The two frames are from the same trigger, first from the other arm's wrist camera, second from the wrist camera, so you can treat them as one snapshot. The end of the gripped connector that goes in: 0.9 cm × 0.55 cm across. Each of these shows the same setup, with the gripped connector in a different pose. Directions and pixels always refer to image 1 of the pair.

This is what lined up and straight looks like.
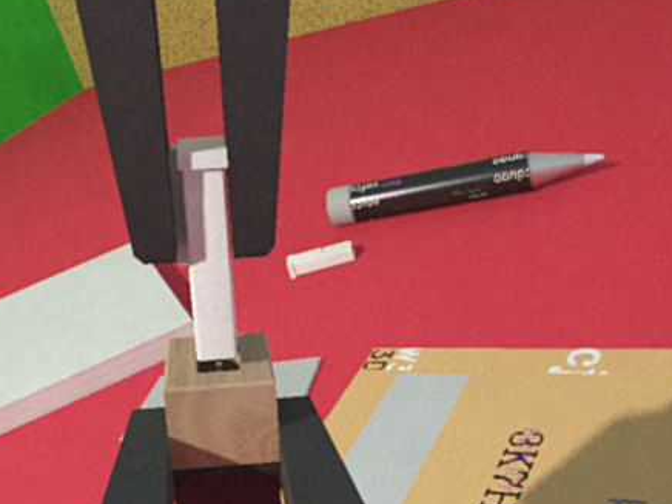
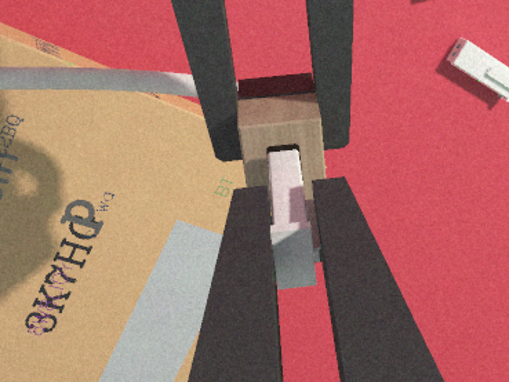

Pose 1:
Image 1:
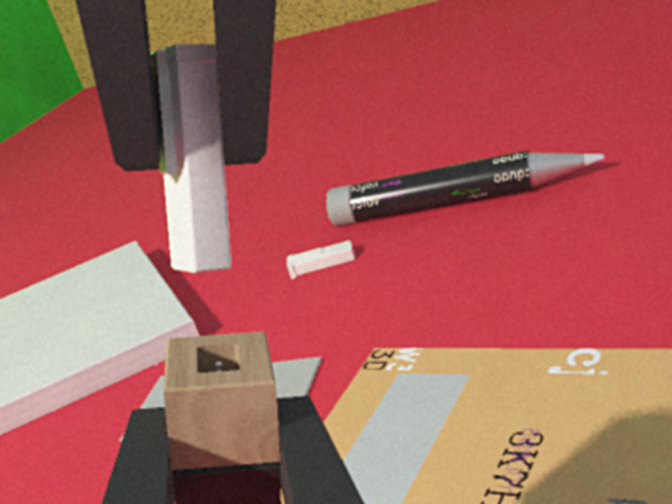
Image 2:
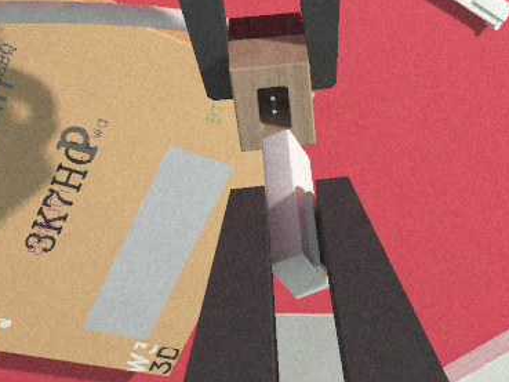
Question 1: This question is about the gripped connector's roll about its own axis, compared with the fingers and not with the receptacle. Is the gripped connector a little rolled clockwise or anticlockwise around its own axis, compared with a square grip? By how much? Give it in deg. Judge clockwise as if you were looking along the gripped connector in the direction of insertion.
21 degrees anticlockwise
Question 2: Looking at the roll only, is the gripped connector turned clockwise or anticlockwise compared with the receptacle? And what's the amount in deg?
21 degrees anticlockwise
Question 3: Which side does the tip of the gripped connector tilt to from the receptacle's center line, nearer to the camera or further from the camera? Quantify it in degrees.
12 degrees nearer
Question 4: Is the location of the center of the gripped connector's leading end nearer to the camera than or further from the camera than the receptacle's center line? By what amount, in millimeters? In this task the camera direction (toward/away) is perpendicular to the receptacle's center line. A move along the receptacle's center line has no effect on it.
0.8 mm further

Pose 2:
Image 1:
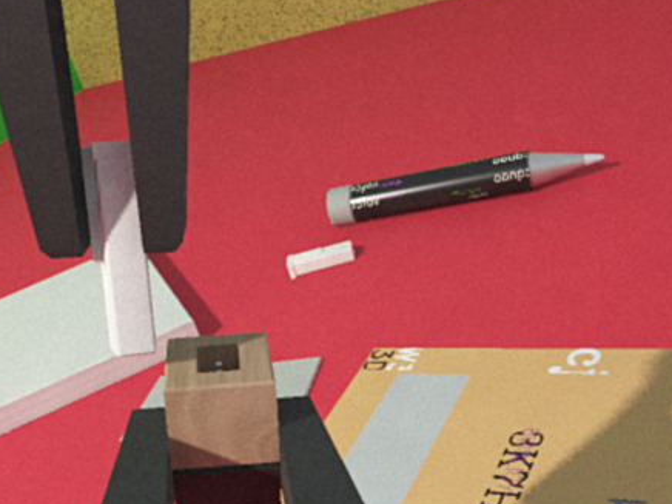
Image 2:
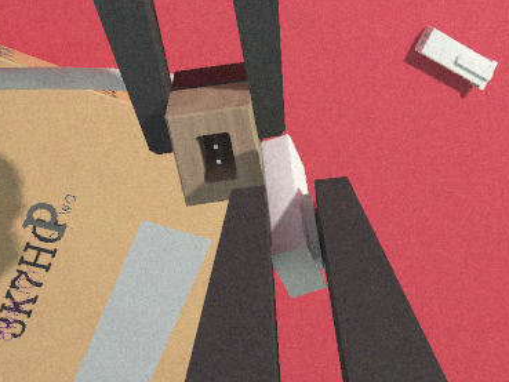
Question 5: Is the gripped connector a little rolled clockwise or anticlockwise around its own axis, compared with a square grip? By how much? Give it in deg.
14 degrees anticlockwise
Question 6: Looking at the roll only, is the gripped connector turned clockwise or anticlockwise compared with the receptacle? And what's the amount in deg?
12 degrees anticlockwise
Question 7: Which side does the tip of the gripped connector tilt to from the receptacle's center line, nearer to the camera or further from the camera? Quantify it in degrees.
14 degrees nearer

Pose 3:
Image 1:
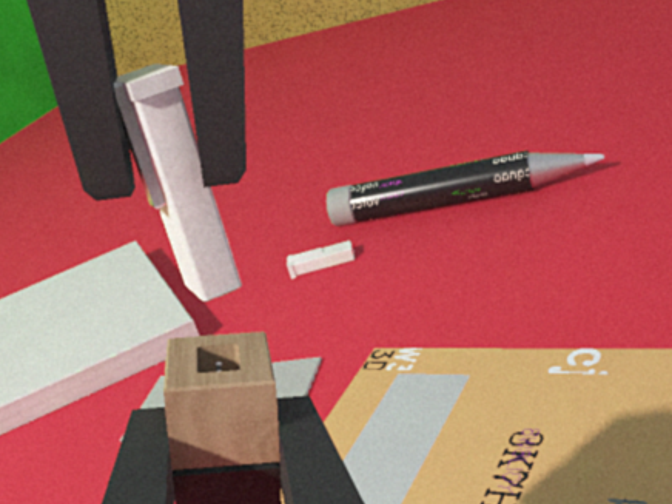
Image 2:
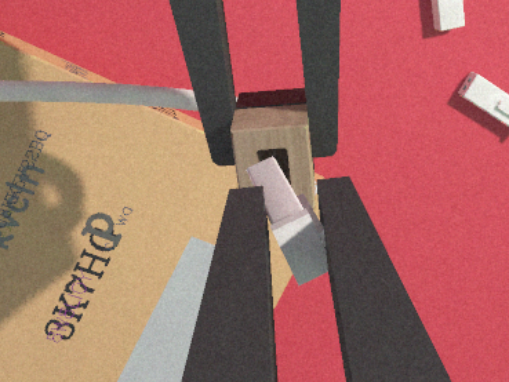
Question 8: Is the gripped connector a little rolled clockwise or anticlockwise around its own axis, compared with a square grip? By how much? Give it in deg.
17 degrees anticlockwise
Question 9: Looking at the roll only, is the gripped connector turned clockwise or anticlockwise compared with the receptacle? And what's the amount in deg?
17 degrees anticlockwise
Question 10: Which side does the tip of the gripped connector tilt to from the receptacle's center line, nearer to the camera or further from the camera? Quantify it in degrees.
2 degrees further
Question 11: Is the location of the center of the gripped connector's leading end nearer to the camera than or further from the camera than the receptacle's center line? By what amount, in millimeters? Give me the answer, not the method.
3.0 mm nearer
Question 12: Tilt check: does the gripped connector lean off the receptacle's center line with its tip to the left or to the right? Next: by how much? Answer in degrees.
13 degrees right

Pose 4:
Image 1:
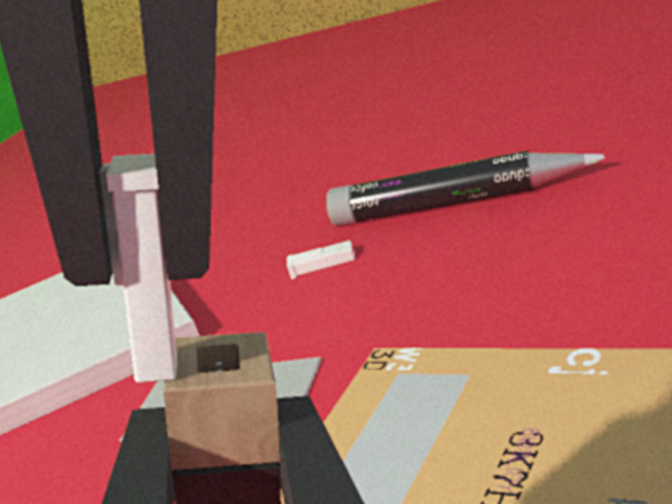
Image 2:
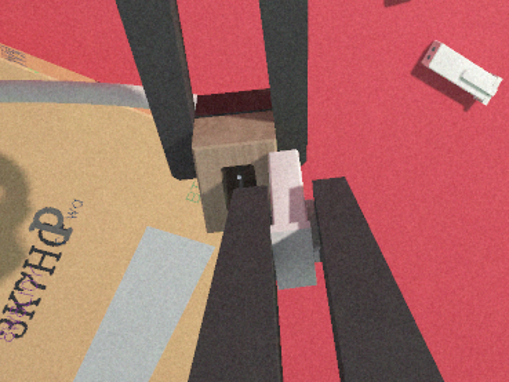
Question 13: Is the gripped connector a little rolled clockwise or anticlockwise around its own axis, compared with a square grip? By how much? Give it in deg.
0 degrees
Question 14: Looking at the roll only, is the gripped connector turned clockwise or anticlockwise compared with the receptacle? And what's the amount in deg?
0 degrees
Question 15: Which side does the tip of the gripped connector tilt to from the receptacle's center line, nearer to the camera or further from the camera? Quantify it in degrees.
1 degree further
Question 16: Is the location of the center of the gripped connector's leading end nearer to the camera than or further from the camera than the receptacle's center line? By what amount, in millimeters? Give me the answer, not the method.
2.1 mm nearer
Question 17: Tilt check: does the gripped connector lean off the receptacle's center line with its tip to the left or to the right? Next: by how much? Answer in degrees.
0 degrees

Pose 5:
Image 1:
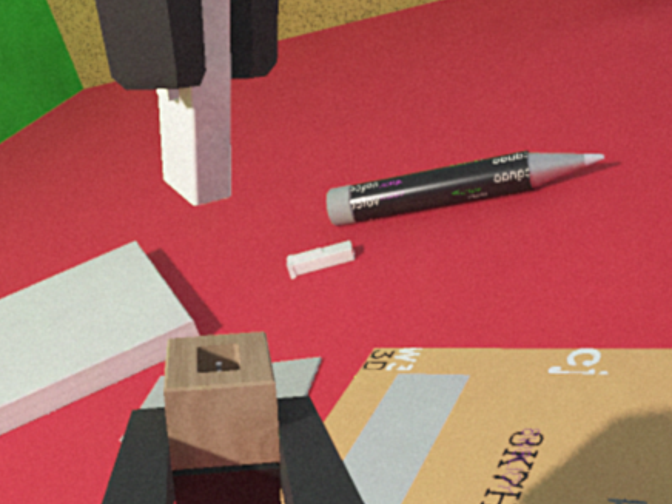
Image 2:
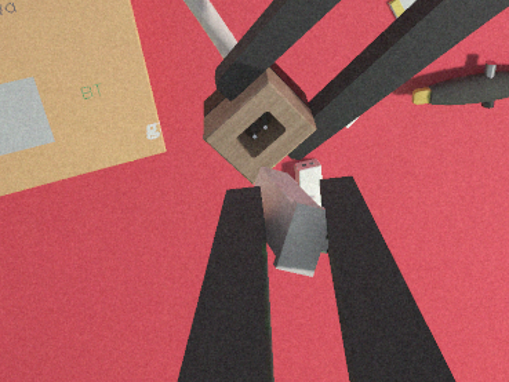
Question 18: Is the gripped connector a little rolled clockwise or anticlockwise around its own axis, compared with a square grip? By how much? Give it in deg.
25 degrees clockwise
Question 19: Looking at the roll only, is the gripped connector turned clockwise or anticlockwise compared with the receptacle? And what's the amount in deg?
27 degrees anticlockwise
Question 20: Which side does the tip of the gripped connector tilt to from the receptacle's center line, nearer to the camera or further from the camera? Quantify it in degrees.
14 degrees further
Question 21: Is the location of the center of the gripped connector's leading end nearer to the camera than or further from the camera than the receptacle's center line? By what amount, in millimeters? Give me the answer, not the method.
1.1 mm further
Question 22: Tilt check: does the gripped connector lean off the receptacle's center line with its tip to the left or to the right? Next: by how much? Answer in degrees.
3 degrees left
